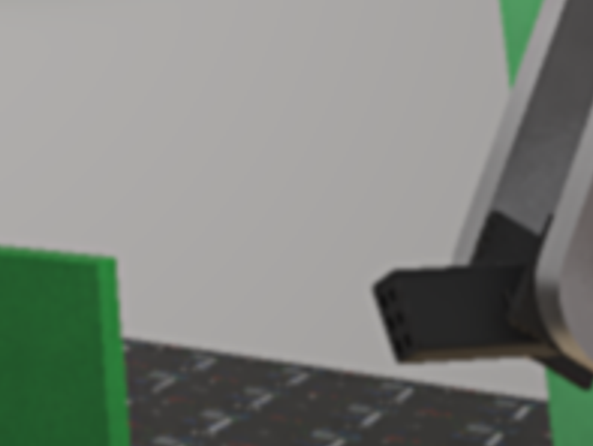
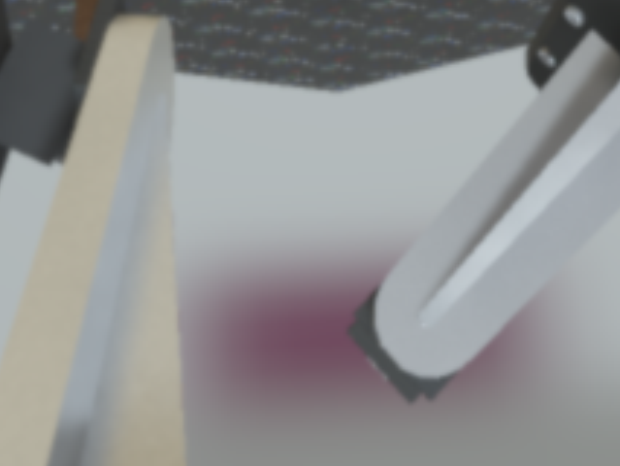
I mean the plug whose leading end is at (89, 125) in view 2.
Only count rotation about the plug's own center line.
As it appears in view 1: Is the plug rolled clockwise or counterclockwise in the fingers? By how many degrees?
counterclockwise, 21 degrees
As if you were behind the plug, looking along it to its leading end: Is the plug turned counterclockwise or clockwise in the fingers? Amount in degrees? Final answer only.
clockwise, 21 degrees
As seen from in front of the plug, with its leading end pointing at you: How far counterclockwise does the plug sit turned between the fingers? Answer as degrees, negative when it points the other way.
21
